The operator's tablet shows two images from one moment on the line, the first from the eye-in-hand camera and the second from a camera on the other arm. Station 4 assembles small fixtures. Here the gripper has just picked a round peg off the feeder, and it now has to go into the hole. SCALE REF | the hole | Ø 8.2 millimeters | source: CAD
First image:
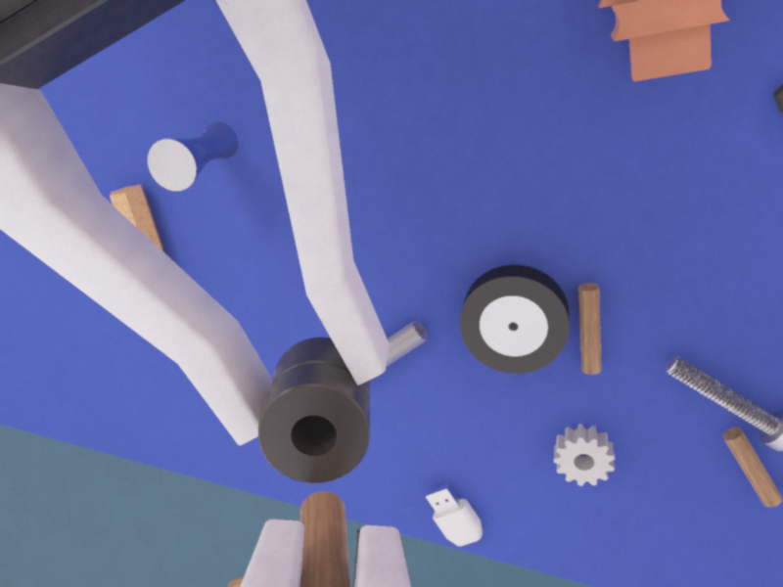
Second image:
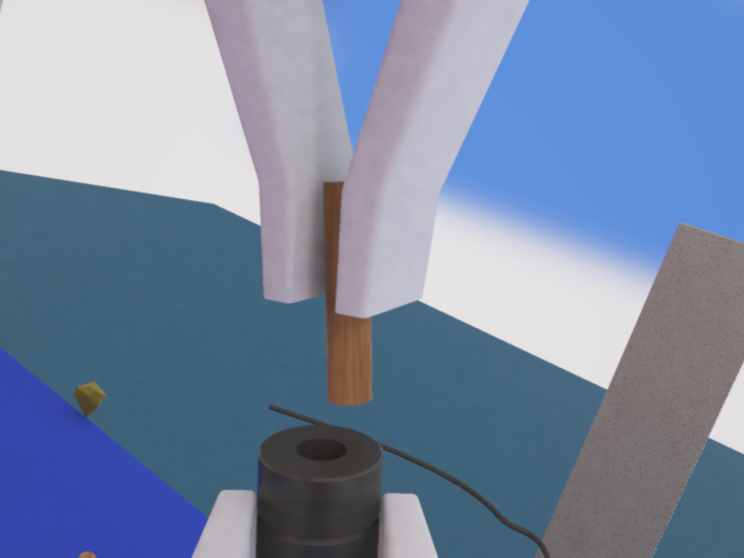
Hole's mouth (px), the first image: (313, 435)
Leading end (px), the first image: (322, 510)
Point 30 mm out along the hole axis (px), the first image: (297, 543)
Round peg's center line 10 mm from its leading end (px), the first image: (323, 547)
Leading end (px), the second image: (349, 398)
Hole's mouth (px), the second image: (321, 449)
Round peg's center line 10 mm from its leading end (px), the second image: (349, 342)
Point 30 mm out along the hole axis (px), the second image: (329, 264)
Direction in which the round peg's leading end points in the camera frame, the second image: [0.01, 0.99, 0.15]
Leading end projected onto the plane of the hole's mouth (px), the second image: (348, 420)
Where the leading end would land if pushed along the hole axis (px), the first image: (324, 496)
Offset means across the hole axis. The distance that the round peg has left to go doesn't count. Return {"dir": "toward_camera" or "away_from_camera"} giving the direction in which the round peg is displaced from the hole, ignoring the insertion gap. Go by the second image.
{"dir": "away_from_camera"}
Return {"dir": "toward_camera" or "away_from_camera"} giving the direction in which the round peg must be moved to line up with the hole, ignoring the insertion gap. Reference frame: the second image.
{"dir": "toward_camera"}
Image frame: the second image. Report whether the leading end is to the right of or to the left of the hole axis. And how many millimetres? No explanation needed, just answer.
Right, 4 mm
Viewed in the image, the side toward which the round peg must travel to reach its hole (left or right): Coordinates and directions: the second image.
Left
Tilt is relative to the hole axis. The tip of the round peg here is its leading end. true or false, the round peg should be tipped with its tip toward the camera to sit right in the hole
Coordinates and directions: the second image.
false
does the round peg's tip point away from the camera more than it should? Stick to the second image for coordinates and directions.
no
